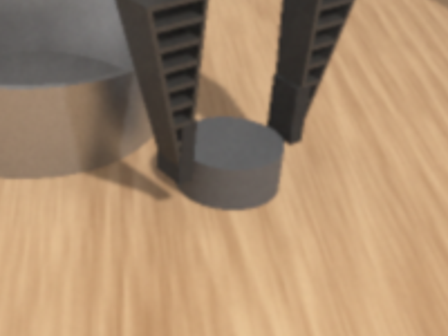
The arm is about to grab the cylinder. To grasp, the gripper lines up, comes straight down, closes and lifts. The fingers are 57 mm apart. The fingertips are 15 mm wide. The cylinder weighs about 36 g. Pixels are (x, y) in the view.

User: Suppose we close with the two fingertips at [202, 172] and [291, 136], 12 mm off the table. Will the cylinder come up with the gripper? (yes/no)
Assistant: no
